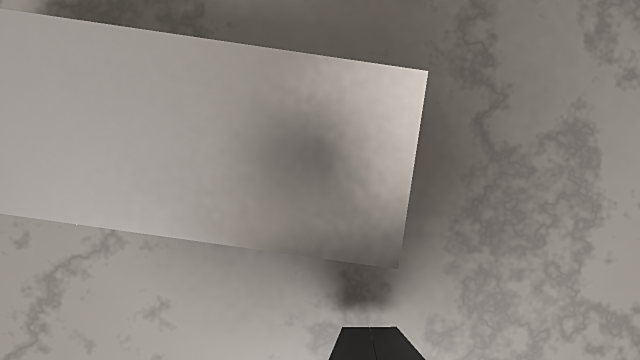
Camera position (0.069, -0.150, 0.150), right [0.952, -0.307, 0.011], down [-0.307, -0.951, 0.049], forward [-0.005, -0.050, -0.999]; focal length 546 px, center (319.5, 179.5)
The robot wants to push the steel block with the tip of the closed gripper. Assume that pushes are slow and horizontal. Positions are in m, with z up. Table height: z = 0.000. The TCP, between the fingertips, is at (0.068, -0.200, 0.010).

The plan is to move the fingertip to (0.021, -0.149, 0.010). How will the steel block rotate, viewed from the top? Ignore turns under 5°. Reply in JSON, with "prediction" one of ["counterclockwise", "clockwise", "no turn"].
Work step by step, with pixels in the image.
The push goes from (368, 335) to (132, 207).
In the image, it goes mostly left.
The center of mass is at (212, 141).
The push's line passes below the center of mass.
Pushing left, below the center of mass, turns it clockwise.
Answer: {"prediction": "clockwise"}

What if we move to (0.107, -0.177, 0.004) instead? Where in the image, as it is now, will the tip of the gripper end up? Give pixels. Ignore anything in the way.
(480, 206)

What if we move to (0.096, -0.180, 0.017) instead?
(453, 234)
